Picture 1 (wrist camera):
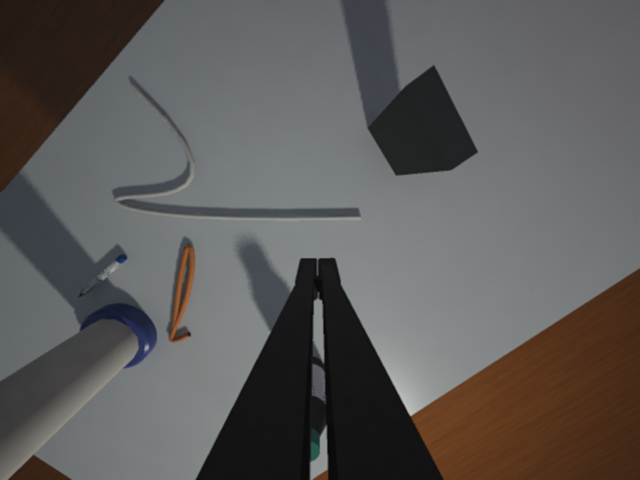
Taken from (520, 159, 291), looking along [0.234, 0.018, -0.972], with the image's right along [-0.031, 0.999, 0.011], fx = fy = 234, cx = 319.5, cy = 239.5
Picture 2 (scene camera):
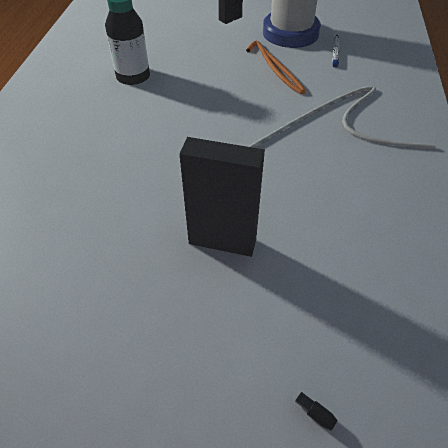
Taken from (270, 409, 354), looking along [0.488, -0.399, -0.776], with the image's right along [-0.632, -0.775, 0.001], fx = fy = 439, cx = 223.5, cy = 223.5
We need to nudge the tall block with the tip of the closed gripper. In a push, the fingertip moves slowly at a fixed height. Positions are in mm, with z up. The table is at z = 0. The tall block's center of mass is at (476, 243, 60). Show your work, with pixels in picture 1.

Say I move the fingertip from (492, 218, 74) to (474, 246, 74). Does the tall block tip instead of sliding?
Center of mass: (409, 137)
Path: (384, 152) to (419, 131)
The push is 74 mm up, and the edge of the base is 11 mm past the center of mass.
Tipping takes table friction over about 0.1, and most tables have more.
Answer: Yes.
